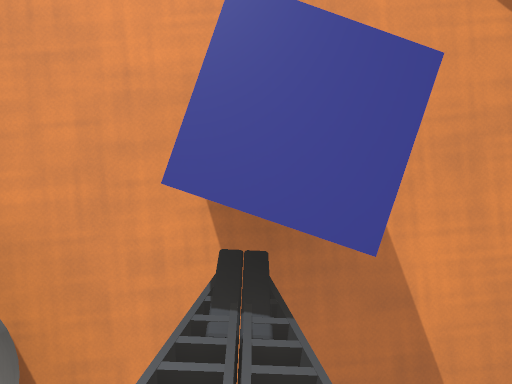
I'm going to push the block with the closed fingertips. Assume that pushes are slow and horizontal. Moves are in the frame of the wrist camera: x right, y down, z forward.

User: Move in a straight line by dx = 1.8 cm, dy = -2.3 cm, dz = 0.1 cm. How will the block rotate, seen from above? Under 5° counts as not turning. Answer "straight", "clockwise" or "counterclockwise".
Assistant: counterclockwise

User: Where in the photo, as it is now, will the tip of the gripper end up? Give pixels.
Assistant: (297, 201)

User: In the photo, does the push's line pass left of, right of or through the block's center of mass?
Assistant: Right of it

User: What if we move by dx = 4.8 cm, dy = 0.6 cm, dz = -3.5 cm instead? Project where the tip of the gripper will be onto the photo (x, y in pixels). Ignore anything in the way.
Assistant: (453, 336)

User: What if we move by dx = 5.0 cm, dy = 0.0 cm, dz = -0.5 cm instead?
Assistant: (403, 278)

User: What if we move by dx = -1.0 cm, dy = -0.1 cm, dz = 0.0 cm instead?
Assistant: (212, 272)
